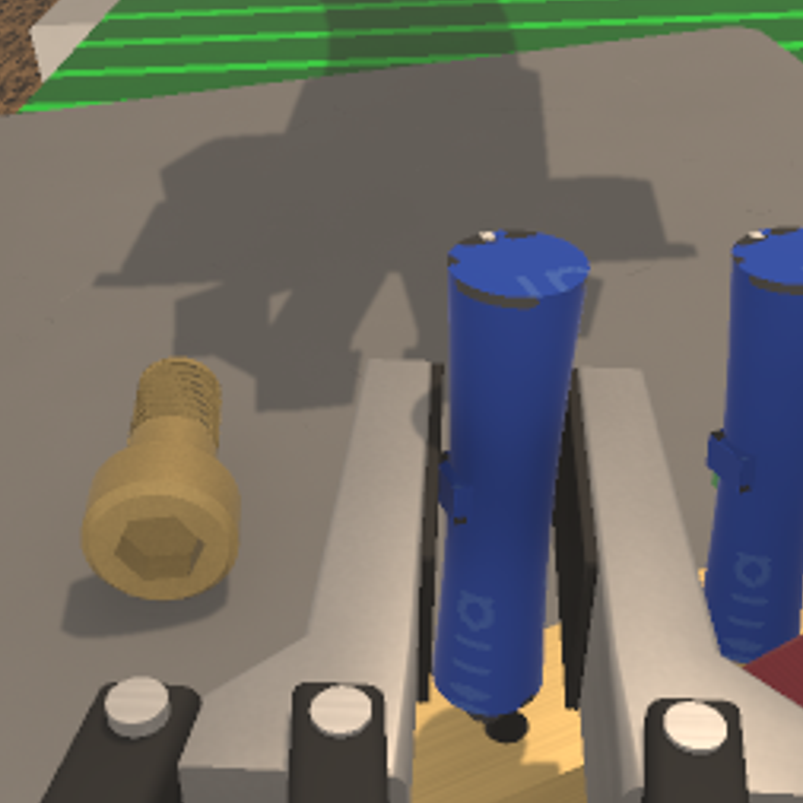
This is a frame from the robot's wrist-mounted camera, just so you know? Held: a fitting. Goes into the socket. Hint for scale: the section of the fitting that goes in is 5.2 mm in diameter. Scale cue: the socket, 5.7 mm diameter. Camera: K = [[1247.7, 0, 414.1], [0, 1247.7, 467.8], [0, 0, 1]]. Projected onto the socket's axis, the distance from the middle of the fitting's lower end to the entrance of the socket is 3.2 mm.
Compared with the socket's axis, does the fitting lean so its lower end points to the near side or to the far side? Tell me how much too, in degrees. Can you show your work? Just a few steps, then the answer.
If it were straight, the fitting would be seen about 43° from end-on
It's seen about 42° from end-on
Its top leans 43 - 42 = 1° to the near side, so its lower end points to the far side
Final answer: far side, 1°

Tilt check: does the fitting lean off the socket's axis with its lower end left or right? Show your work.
Lower end at (484, 708)
50 mm back along its center line: (509, 383)
If it were straight, that would be at (469, 381)
The difference has a component of 39.4 px right
At about 9.52 px/mm, that's 39.4 / 9.52 = 4.1 mm
Its top leans asin(4.1 / 50) = 5° that way, so its lower end points left
Final answer: left
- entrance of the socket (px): (506, 726)
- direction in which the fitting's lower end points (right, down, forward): [-0.02, 0.80, 0.60]
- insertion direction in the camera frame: [0.07, 0.80, 0.59]
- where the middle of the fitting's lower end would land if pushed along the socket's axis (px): (485, 725)
